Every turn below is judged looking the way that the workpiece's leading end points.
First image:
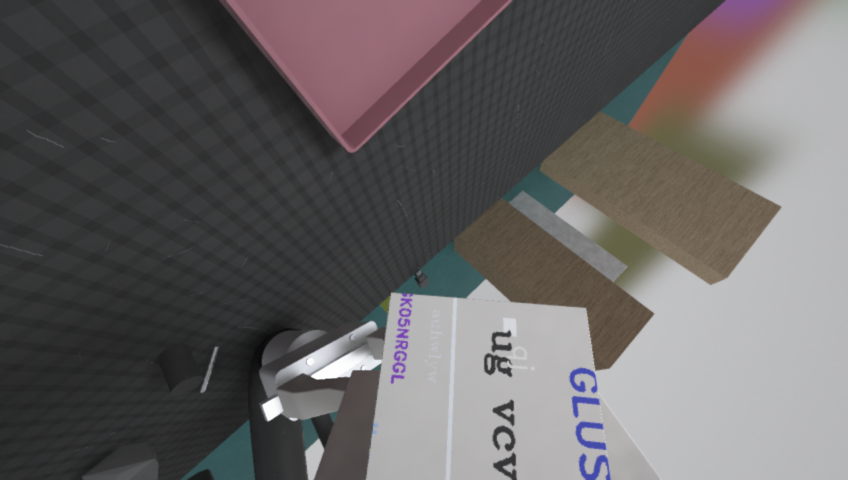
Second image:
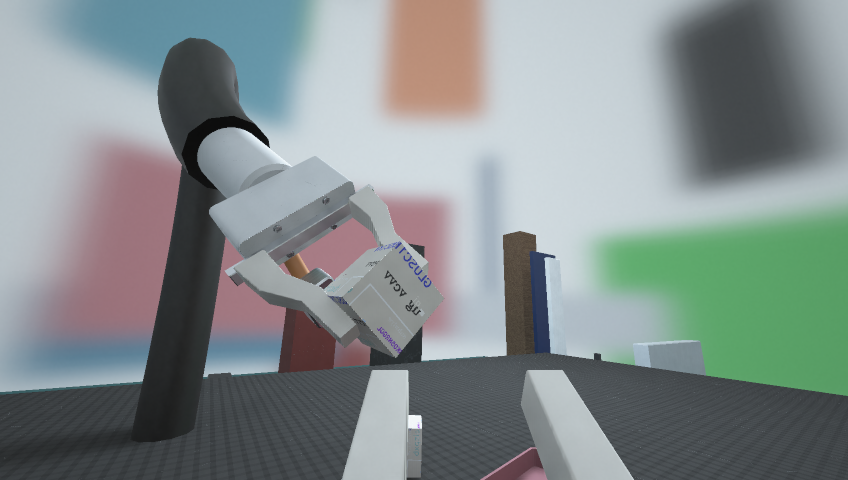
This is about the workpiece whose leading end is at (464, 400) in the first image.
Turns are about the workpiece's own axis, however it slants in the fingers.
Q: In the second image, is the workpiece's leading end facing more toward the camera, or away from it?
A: Toward

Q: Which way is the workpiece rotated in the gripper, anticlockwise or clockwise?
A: Clockwise

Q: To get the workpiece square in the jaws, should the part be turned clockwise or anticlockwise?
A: Anticlockwise
